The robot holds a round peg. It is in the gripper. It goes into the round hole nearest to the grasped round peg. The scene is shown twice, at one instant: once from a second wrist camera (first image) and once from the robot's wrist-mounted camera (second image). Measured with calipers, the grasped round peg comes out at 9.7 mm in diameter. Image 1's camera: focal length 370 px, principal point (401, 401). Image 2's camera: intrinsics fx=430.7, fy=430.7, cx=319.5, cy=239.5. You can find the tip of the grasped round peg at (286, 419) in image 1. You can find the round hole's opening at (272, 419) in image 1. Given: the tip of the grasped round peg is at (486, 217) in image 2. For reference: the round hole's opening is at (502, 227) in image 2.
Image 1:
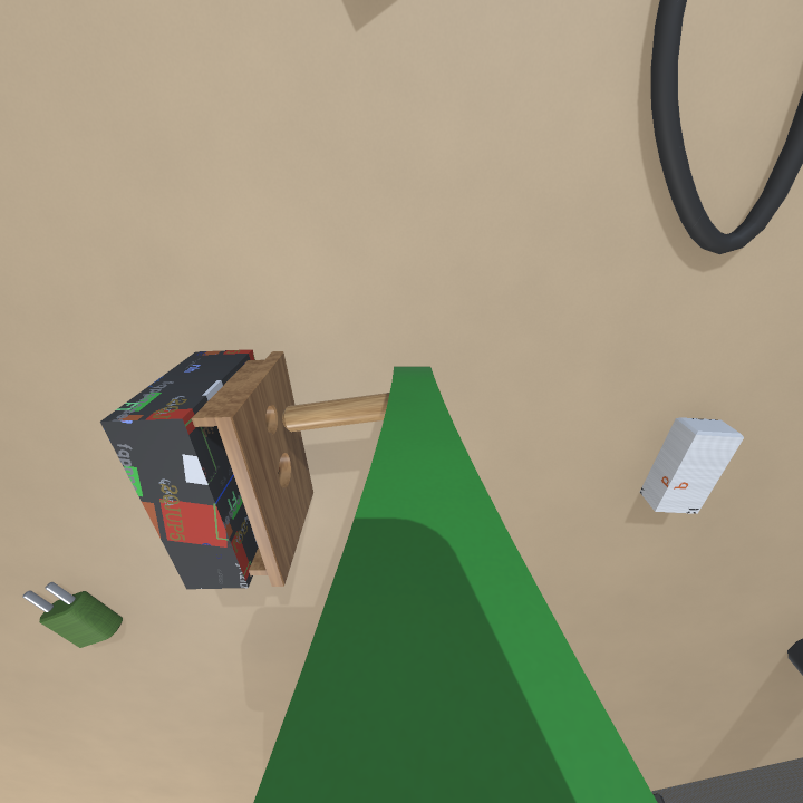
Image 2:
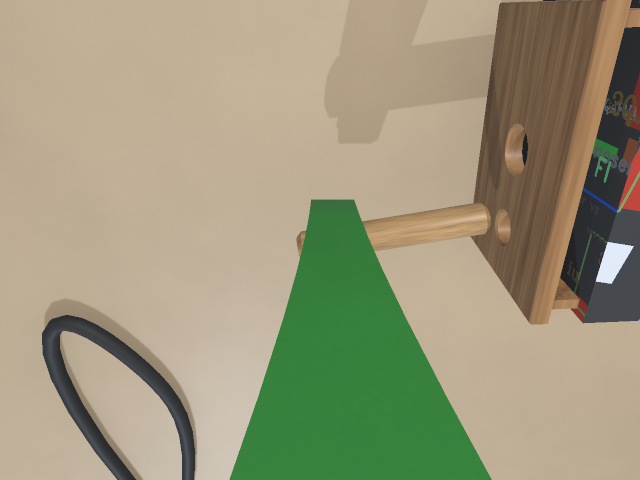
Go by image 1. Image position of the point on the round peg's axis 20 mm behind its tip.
(338, 412)
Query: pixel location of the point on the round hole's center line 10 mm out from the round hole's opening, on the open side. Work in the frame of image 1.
(299, 418)
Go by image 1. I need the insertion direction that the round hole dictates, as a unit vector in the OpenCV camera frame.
[-1.00, 0.04, 0.03]
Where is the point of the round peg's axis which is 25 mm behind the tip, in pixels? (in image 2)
(404, 230)
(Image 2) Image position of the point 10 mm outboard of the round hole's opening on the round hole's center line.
(468, 229)
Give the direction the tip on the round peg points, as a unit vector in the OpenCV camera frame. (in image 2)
[0.99, -0.16, -0.05]
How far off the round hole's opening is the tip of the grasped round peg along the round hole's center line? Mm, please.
3.9 mm
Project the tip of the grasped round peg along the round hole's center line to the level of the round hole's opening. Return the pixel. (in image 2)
(499, 216)
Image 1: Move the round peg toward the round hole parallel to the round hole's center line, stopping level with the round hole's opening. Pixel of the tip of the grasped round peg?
(275, 419)
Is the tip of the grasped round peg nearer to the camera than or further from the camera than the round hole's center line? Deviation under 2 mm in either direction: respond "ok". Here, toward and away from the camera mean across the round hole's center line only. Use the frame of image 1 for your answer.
further
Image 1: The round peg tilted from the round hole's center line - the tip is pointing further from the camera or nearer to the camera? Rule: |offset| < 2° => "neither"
further
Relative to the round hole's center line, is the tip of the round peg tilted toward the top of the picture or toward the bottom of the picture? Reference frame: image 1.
down
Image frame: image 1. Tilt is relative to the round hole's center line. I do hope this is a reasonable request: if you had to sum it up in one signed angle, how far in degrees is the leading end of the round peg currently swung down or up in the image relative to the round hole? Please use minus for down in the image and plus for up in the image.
-5°
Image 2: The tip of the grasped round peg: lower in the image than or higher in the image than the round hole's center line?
higher
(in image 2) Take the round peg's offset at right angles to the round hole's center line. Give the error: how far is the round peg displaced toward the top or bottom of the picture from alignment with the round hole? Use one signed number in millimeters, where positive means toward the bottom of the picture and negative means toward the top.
-3.3 mm
